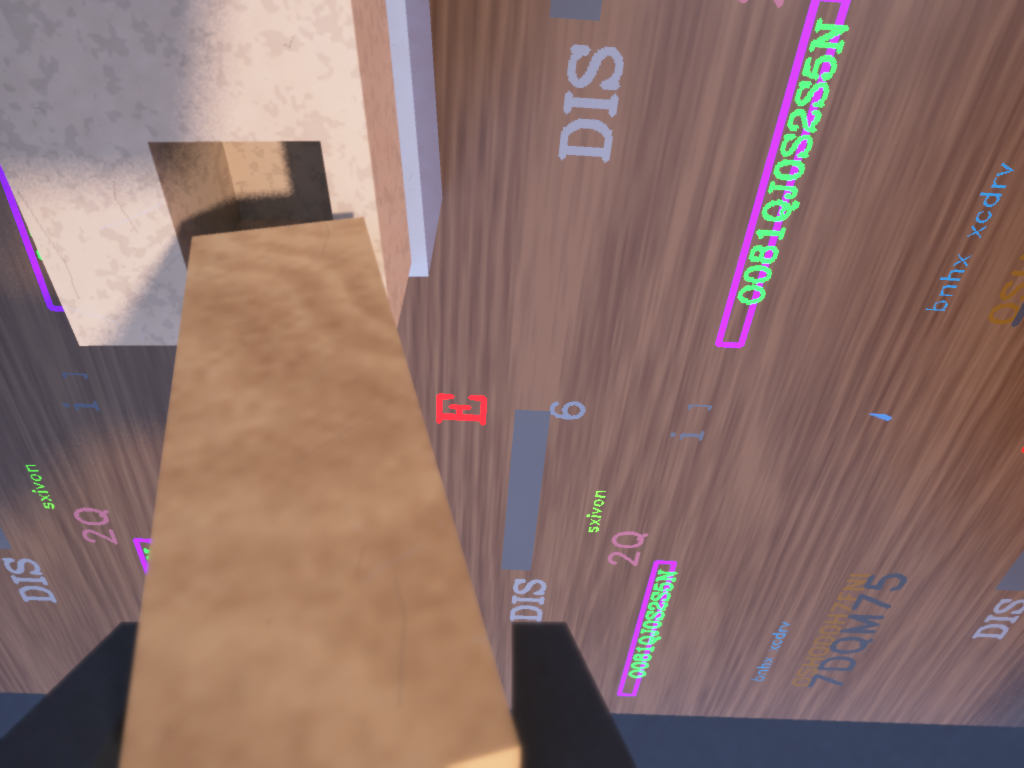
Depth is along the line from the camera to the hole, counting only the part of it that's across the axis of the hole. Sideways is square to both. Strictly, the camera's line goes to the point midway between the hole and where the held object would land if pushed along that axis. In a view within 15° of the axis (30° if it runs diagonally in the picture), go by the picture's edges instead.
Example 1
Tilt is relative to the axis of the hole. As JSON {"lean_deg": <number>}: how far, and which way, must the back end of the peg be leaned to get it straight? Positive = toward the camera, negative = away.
{"lean_deg": -10}

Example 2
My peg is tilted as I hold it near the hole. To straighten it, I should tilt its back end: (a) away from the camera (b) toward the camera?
a

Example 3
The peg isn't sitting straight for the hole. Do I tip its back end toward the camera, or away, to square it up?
Away

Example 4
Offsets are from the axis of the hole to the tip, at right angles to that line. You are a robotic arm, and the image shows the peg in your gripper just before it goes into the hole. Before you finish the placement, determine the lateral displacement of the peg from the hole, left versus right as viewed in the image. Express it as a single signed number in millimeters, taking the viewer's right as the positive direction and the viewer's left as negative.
+15 mm

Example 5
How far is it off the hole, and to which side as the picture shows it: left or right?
15 mm to the right

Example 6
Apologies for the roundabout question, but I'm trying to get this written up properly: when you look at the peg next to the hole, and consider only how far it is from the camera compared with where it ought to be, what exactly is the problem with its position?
It's too far from the camera

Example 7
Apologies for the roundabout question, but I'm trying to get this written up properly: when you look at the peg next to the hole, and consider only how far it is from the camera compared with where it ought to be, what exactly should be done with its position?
Move it closer to the camera

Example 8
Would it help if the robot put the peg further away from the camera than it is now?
No

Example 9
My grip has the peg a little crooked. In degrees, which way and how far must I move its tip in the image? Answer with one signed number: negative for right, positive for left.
-13°
